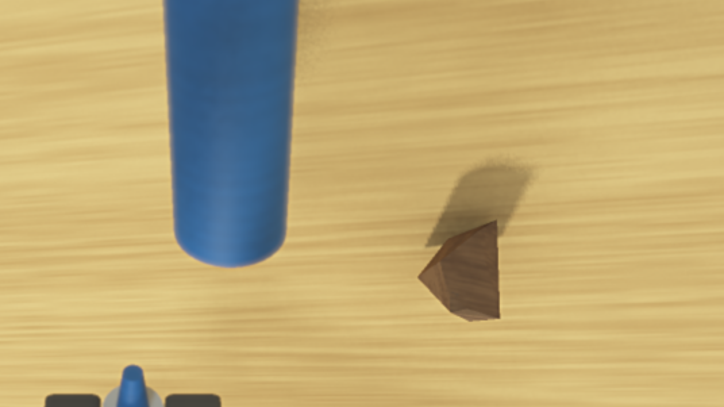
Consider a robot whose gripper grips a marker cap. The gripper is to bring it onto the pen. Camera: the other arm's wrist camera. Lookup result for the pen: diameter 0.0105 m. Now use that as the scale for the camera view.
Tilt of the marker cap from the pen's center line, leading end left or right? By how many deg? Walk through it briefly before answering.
Leading end at (229, 230)
30 mm back along its center line: (230, 18)
If it were straight, that would be at (248, 17)
The difference has a component of 18.2 px left
At about 9.35 px/mm, that's 18.2 / 9.35 = 1.9 mm
Its rear end leans asin(1.9 / 30) = 4° that way, so its leading end points right
Answer: Right, 4°
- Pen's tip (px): (132, 372)
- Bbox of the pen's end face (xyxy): [122, 364, 143, 381]
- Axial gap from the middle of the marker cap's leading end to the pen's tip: 28.3 mm
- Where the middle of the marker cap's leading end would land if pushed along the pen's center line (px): (216, 376)
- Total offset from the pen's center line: 12.4 mm
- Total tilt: 4°
